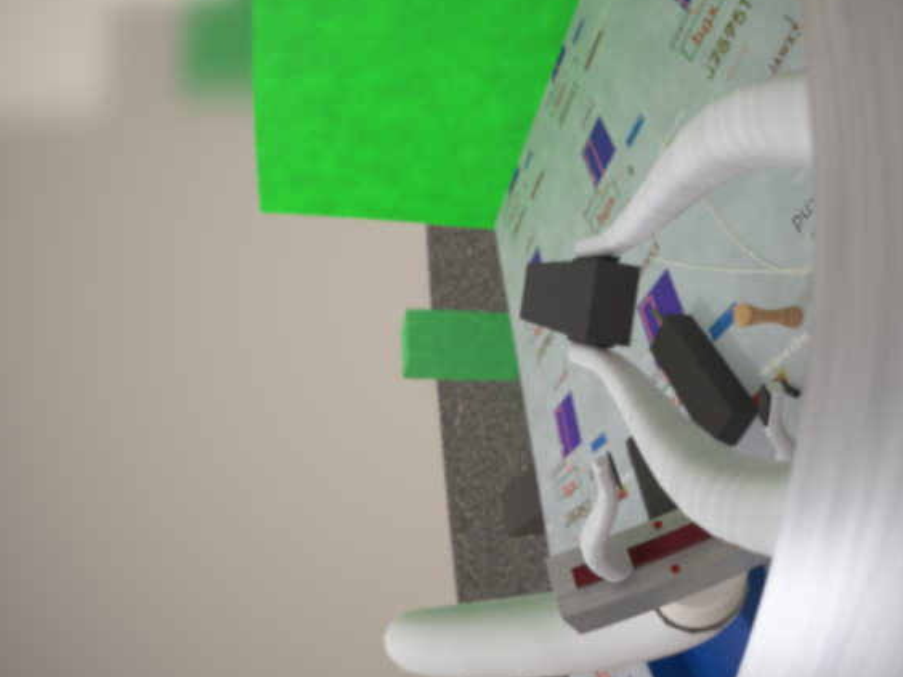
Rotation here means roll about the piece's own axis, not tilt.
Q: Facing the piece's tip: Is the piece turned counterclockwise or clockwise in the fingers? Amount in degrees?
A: Counterclockwise, 4°

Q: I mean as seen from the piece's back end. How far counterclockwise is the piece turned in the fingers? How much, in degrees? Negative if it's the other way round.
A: -4
